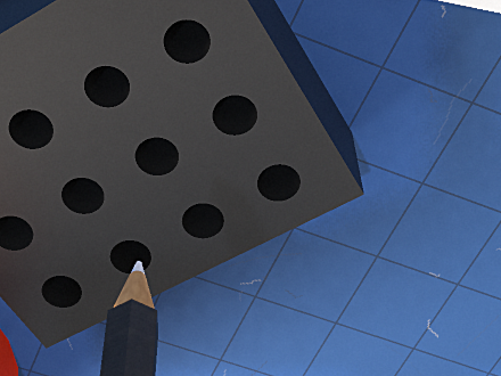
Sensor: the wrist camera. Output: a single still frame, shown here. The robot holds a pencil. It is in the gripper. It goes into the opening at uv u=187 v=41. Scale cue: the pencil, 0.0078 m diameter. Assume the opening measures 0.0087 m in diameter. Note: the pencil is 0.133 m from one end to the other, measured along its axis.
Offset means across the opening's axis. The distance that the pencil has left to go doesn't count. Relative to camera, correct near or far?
Near
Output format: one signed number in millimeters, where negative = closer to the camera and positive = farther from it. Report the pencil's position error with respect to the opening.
4.0
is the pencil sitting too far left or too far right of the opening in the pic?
too far left
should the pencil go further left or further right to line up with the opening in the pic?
further right
